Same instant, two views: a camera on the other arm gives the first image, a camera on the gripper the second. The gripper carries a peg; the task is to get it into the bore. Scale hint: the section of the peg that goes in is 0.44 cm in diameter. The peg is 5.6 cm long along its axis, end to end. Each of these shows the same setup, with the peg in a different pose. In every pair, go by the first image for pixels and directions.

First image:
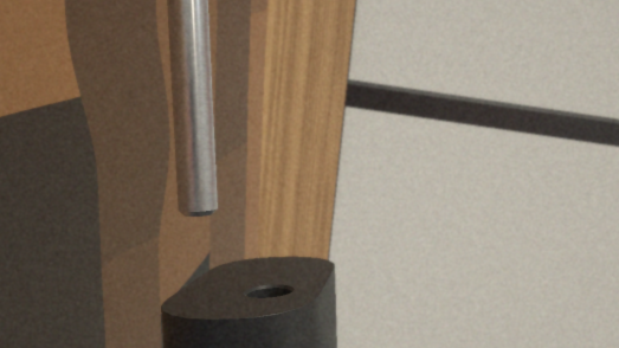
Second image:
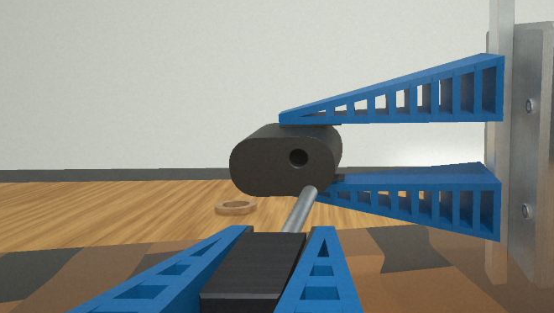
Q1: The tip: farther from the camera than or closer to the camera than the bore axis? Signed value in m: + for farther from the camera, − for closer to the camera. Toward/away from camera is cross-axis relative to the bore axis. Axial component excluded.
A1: -0.003
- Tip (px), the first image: (198, 215)
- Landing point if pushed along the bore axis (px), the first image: (202, 304)

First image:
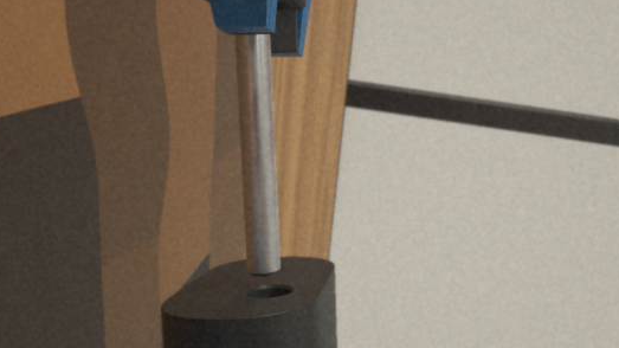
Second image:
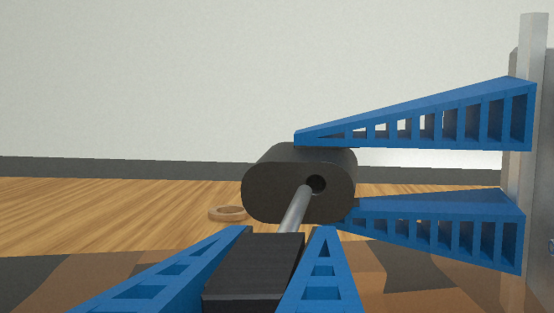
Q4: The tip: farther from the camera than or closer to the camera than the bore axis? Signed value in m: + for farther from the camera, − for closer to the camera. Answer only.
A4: 0.003
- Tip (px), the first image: (264, 274)
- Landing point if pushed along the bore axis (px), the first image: (264, 285)

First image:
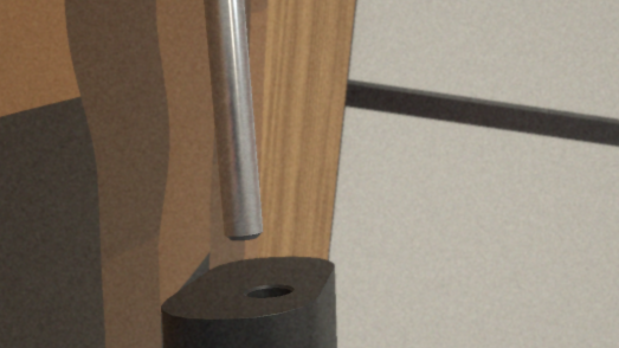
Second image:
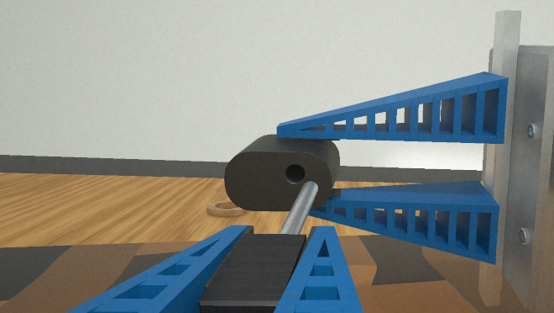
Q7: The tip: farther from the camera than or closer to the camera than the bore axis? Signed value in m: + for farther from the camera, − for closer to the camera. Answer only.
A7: -0.006
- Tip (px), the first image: (244, 238)
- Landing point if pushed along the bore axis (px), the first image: (247, 305)

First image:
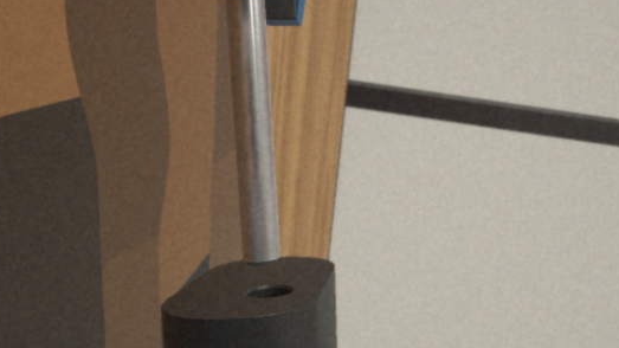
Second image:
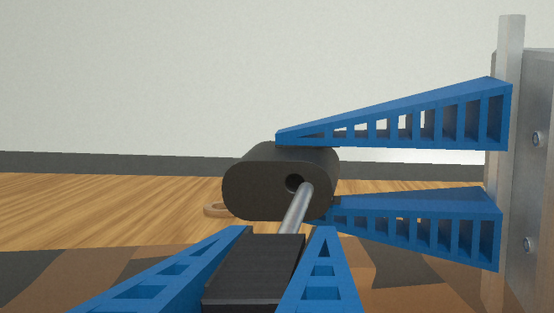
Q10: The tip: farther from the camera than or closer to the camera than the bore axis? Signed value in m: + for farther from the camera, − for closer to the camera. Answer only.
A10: -0.004
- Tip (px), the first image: (262, 263)
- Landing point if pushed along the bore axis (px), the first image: (263, 300)
